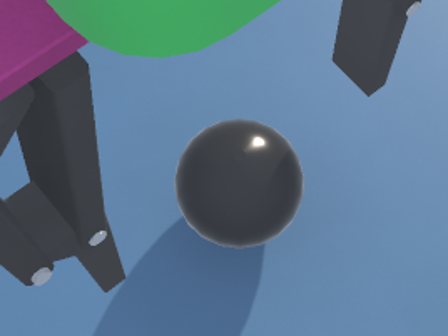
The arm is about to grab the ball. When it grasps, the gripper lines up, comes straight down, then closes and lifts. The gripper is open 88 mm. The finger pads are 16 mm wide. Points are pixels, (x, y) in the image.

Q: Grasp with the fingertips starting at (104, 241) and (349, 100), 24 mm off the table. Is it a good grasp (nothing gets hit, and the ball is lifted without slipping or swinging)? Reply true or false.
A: true
